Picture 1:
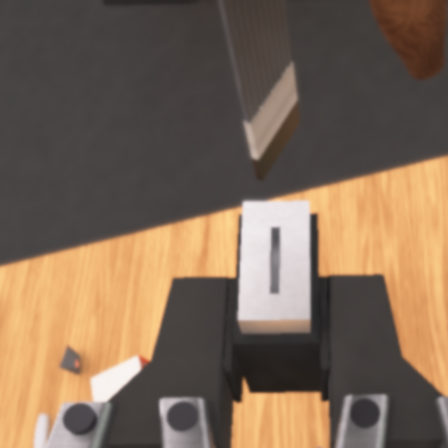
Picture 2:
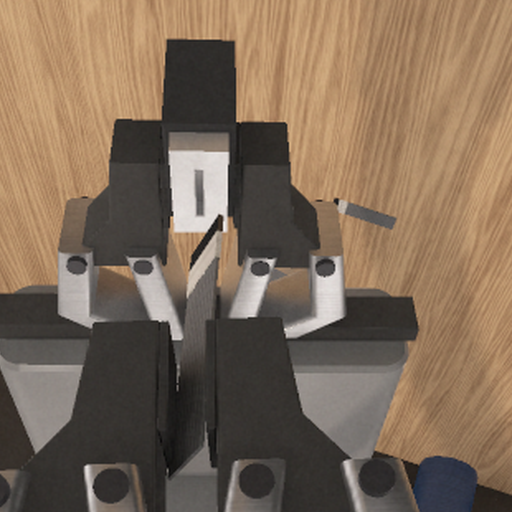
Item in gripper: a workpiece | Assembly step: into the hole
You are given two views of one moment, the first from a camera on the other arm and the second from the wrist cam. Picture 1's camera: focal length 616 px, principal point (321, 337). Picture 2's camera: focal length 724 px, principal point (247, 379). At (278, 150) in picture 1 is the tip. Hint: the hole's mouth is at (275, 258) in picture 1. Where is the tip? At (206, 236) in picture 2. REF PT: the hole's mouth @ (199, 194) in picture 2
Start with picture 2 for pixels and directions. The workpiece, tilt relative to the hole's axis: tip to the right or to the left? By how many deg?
right, 3°

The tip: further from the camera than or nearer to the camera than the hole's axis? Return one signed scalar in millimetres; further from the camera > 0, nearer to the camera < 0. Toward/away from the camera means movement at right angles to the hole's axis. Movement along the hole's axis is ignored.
-7.1

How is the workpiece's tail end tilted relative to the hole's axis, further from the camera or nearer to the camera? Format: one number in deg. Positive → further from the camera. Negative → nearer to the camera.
-4

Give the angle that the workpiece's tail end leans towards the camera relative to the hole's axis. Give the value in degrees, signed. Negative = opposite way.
4

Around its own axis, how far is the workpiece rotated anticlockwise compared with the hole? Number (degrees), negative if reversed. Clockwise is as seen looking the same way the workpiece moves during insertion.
-25

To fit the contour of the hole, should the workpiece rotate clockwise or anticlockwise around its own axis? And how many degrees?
anticlockwise, 25°

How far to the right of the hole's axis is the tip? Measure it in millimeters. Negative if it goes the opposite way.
1.4

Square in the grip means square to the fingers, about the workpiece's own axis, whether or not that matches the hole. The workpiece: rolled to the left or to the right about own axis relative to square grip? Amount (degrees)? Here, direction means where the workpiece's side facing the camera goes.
right, 28°
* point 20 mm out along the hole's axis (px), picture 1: (264, 178)
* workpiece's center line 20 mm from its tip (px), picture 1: (256, 16)
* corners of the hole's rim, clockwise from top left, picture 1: (271, 225), (280, 225), (279, 292), (269, 292)
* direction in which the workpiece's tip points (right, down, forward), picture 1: [0.06, 0.46, 0.88]
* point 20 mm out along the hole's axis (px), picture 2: (198, 274)
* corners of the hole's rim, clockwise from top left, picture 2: (195, 170), (203, 170), (204, 216), (196, 216)
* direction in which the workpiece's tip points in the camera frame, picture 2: [0.04, -0.82, 0.57]
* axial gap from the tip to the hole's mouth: 17.1 mm
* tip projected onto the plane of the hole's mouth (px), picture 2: (207, 167)
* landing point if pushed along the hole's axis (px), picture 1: (285, 220)

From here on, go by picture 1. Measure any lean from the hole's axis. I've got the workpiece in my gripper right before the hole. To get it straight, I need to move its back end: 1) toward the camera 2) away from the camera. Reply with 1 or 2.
1

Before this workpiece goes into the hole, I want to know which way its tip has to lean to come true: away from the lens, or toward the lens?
Away from the lens
